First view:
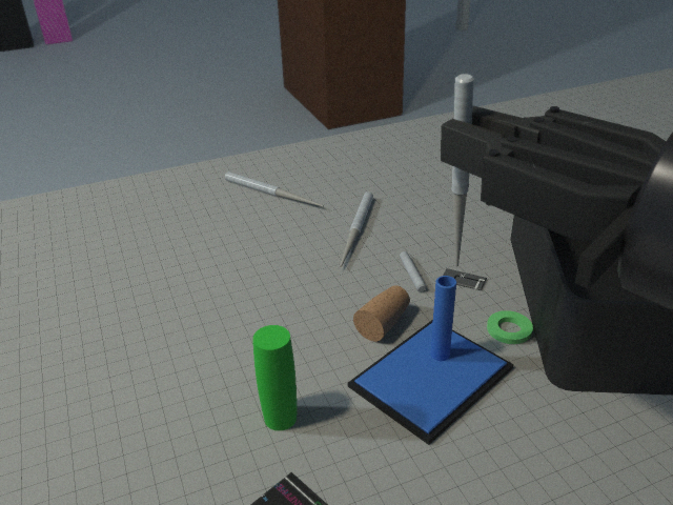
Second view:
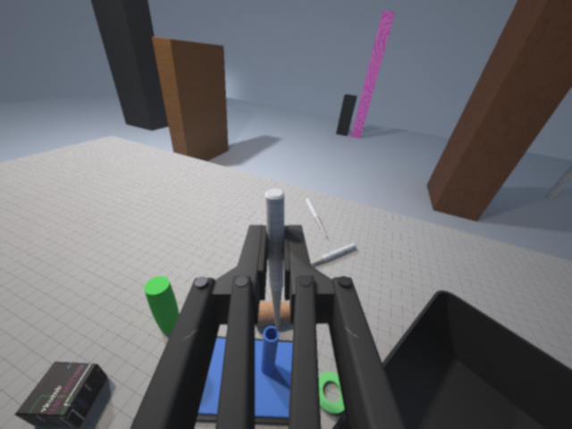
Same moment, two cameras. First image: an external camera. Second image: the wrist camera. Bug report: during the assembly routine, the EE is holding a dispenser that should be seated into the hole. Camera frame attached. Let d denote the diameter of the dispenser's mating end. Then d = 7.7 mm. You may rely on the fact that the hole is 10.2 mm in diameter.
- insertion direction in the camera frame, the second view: [-0.10, 0.82, 0.57]
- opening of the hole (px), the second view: [271, 333]
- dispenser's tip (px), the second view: [277, 331]
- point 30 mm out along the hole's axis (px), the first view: [449, 240]
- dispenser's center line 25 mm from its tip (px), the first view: [458, 232]
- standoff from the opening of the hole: 0.0117 m

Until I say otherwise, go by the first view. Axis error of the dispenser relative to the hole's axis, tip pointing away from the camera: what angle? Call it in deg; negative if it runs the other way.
4

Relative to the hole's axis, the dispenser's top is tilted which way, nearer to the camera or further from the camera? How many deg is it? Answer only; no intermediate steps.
4° nearer

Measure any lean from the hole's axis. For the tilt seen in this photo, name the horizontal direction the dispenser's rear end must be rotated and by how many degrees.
Right, 2°
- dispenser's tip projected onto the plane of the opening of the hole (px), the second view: [276, 339]
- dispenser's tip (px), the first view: [457, 265]
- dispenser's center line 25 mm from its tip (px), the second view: [276, 312]
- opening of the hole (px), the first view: [446, 281]
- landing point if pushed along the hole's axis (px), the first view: [455, 281]
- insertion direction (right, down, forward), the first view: [0.03, 0.83, 0.56]
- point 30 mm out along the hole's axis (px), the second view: [273, 311]

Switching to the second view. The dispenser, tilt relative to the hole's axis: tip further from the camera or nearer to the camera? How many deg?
1° further
